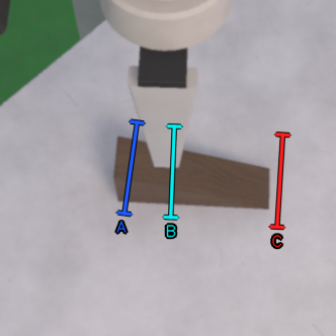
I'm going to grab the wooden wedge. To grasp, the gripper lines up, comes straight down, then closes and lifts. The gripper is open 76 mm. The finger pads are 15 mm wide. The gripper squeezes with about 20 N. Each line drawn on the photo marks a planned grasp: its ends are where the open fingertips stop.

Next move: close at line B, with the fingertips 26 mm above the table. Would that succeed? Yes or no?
Yes
